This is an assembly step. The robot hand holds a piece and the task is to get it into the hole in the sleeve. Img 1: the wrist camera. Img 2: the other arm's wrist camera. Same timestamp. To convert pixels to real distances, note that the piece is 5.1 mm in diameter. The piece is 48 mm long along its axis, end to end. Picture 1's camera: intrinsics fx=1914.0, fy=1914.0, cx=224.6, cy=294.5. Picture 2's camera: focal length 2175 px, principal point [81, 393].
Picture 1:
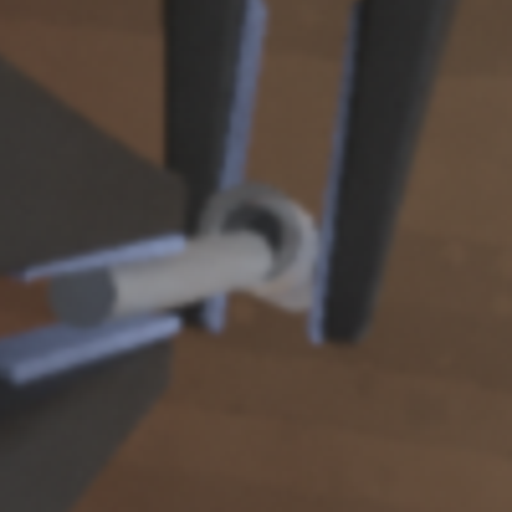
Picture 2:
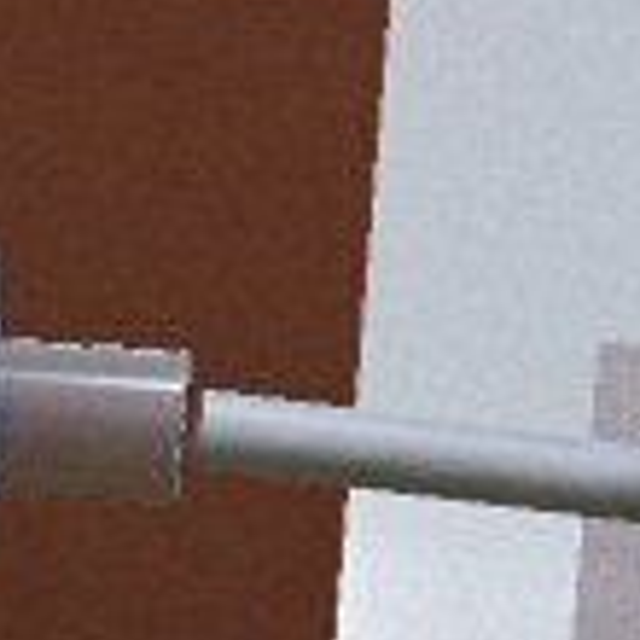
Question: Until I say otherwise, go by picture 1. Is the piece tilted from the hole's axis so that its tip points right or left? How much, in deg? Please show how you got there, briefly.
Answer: Tip at [244, 258]
30 mm back along its center line: [153, 277]
If it were straight, that would be at [184, 224]
The difference has a component of 31.7 px left
At about 12.53 px/mm, that's 31.7 / 12.53 = 2.5 mm
Its back end leans asin(2.5 / 30) = 5° that way, so its tip points right
=> 5° right
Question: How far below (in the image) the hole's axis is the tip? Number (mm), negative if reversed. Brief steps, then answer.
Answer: Tip at [244, 258], hole at [249, 233]
Gap along the axis ≈ 0.8 mm
Pushed straight in, it lands at [245, 259]
Its miss has a component of 25.5 px down in the image
Scale that way ≈ 10.58 px/mm
Offset = 25.5 / 10.58 = 2.4 mm
=> 2.4
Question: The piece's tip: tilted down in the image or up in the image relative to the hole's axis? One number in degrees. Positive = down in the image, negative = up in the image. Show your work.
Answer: Tip at [244, 258]
30 mm back along its center line: [153, 277]
If it were straight, that would be at [184, 224]
The difference has a component of 52.0 px down in the image
At about 12.71 px/mm, that's 52.0 / 12.71 = 4.1 mm
Its back end leans asin(4.1 / 30) = 8° that way, so its tip points up in the image
=> -8
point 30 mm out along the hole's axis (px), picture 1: [191, 195]
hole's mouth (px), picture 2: [182, 429]
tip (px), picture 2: [196, 428]
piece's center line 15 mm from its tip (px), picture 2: [424, 457]
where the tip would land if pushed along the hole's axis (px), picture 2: [183, 427]
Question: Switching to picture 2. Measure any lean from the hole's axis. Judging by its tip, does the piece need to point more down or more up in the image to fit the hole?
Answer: down
